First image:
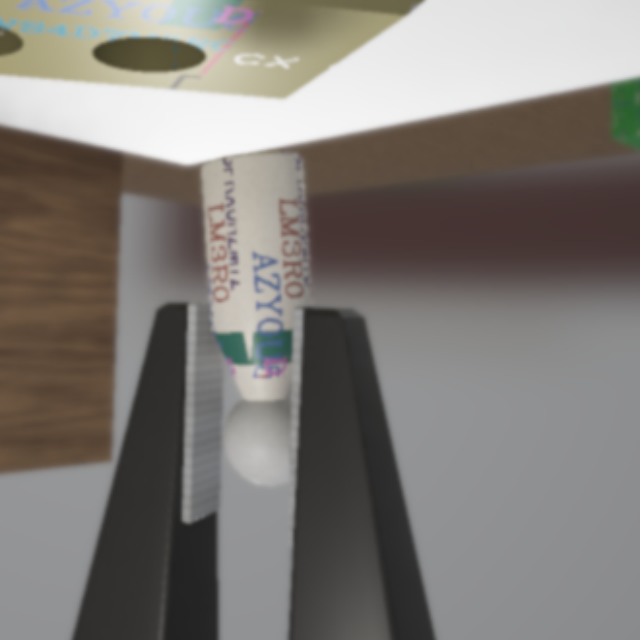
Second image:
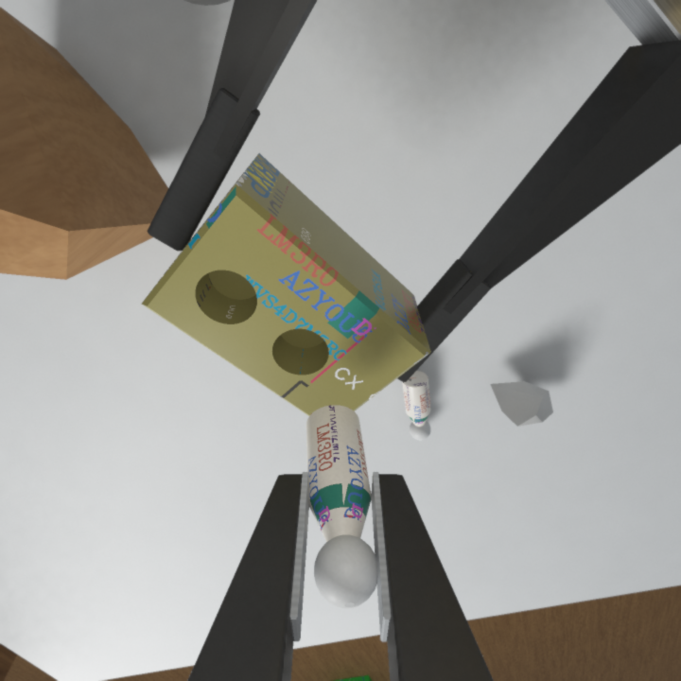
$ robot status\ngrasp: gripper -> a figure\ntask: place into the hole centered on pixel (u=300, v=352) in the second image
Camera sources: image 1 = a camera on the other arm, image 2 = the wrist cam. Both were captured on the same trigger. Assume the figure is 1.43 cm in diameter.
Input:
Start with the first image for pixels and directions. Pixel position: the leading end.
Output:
(251, 160)
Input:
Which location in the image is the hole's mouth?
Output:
(149, 55)
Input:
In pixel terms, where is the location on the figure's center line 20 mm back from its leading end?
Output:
(260, 300)
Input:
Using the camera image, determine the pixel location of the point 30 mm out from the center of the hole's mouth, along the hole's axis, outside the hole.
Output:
(140, 277)
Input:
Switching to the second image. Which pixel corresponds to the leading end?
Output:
(332, 422)
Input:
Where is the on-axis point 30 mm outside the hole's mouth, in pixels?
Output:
(290, 433)
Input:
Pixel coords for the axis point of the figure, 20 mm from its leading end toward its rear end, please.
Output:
(338, 487)
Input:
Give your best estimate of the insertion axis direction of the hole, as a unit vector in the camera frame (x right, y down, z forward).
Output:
[0.00, -0.56, 0.83]
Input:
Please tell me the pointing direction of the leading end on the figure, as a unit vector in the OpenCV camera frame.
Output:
[-0.08, -0.59, 0.80]
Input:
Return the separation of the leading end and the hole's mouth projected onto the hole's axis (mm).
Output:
12.4
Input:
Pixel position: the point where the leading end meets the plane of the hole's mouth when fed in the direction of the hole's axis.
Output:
(333, 392)
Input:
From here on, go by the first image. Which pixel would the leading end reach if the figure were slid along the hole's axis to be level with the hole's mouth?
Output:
(253, 75)
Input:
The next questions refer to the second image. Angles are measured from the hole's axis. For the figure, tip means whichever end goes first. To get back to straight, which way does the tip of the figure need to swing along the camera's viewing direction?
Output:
Away from the camera
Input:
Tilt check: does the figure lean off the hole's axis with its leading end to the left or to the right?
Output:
Left
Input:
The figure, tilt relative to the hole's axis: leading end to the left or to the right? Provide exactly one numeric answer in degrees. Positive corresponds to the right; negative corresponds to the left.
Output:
-5
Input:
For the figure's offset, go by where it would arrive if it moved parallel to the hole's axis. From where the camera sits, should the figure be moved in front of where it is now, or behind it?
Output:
in front
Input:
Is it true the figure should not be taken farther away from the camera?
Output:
Yes
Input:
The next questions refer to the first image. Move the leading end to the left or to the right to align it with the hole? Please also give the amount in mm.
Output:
14.6 mm left
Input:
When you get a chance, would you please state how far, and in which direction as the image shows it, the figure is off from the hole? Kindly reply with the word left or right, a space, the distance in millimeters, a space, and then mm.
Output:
right 14.6 mm
